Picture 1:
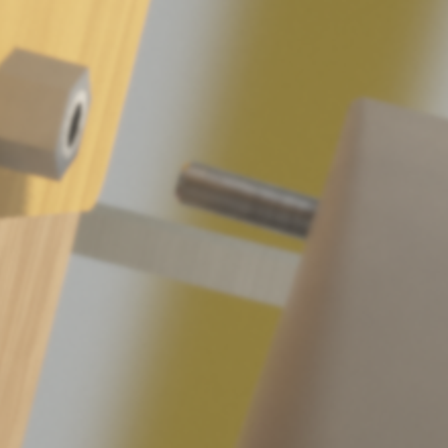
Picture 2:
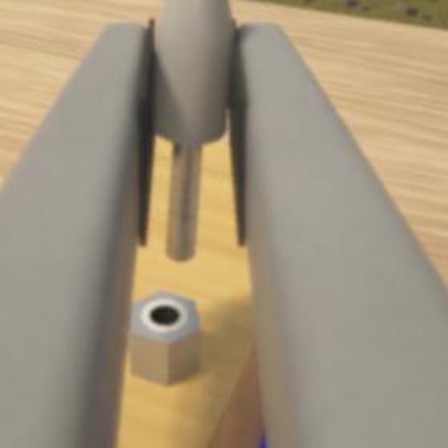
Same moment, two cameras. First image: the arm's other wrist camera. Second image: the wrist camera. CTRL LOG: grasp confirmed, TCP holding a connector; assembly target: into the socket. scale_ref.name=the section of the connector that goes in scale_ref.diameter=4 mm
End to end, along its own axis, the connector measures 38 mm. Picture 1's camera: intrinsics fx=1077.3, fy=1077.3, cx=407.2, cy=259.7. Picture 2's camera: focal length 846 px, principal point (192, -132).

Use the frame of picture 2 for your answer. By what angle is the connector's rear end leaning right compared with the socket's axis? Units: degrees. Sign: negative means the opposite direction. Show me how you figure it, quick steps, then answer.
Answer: Tip at (180, 256)
30 mm back along its center line: (195, 37)
If it were straight, that would be at (185, 37)
The difference has a component of 9.5 px right
At about 8.07 px/mm, that's 9.5 / 8.07 = 1.2 mm
Its rear end leans asin(1.2 / 30) = 2° that way, so its tip points left
So: +2
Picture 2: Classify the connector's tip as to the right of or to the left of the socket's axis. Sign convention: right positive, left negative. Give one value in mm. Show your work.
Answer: Tip at (180, 256), socket at (164, 315)
Gap along the axis ≈ 10.0 mm
Pushed straight in, it lands at (178, 324)
Its miss has a component of 14.1 px right
Scale that way ≈ 7.51 px/mm
Offset = 14.1 / 7.51 = 1.9 mm
So: +1.9
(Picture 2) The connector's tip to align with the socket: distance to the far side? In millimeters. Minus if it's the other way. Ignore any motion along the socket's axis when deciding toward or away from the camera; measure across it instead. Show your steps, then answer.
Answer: Picture 2: tip at (180, 256), socket at (164, 315)
Picture 1: tip at (179, 180), socket at (74, 124)
Let g be the gap along the axis, d the offset away from picture 2's camera, and s the offset to the right in picture 2
s ≈ 1.9 mm
In picture 2 it looks 6.9 mm out along the axis: 0.79 g + 0.62 d - 0.01 s = 6.9
In picture 1 it looks 9.6 mm out along the axis: 0.98 g + 0.19 d + 0.08 s = 9.6
Solving: g = 9.9 mm, d = -1.5 mm
So: +1.5
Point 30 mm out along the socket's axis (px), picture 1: (403, 212)
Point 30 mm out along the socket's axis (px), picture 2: (169, 106)
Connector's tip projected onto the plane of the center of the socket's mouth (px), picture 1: (65, 150)
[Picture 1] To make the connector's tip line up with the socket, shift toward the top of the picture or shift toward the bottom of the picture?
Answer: Up
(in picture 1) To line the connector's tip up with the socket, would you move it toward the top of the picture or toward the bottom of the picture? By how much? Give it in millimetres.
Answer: Up, 2.4 mm
